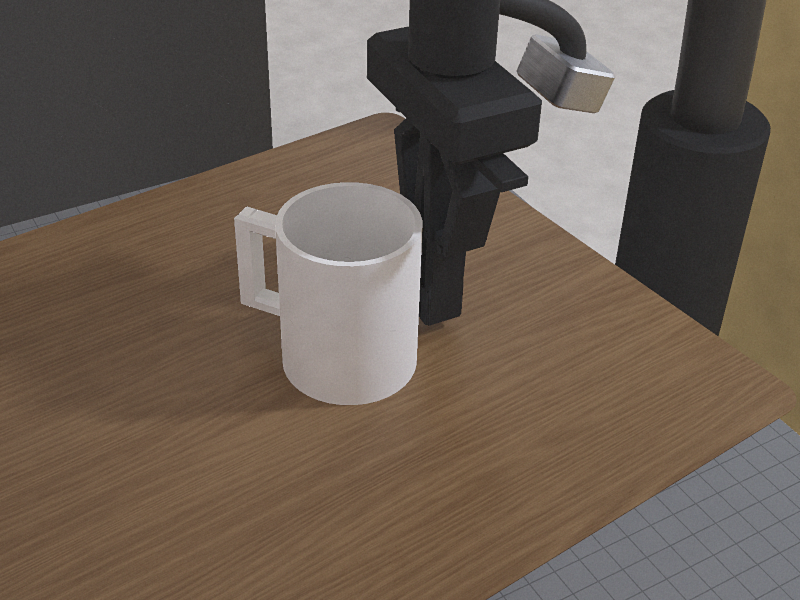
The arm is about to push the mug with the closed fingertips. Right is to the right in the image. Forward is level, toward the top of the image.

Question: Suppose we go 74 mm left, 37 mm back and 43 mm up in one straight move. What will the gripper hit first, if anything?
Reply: The mug
